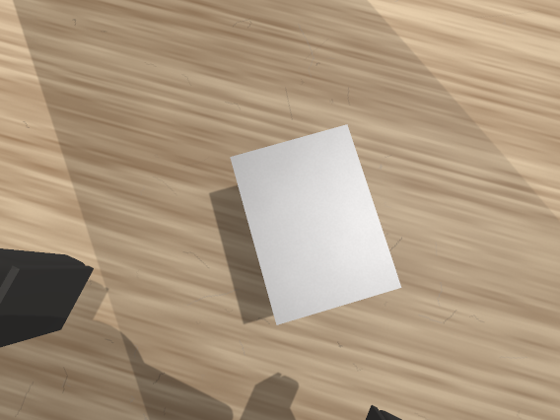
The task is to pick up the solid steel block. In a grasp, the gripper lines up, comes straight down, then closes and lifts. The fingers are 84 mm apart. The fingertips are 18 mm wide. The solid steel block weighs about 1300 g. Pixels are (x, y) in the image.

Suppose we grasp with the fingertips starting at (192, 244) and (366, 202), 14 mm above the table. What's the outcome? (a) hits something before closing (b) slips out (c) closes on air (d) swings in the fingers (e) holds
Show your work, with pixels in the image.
Way in: clear.
The fingers overlap it by 42 mm from their tips.
Width at the pads: 46 mm
Once gripped, the pads press on it head-on.
Weight: about 1300 g
Center of mass: (308, 227), 6 mm horizontally from the middle of where it's gripped
The pads can hold that.
Answer: e
